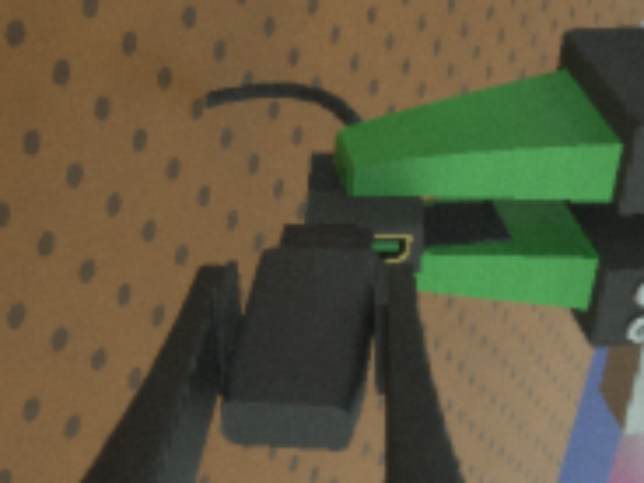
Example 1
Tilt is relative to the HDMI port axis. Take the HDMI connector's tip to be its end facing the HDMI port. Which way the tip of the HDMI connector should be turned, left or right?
It should be turned to the left.
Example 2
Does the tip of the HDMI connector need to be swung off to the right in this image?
No.
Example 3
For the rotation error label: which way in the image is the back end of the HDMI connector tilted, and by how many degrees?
Left, 6°
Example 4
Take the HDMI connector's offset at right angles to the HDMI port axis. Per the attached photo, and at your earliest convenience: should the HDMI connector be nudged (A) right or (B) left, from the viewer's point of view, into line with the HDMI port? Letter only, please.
A
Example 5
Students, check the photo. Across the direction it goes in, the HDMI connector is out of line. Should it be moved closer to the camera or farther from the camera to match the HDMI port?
Farther
